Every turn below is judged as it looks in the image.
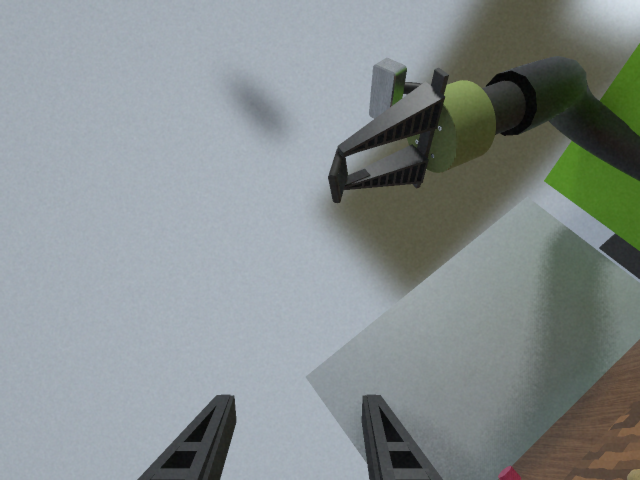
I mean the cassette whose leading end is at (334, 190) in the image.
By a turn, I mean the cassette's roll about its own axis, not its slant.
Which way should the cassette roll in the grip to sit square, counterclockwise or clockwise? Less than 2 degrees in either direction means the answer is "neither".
Clockwise
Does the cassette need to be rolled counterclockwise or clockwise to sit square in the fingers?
Clockwise
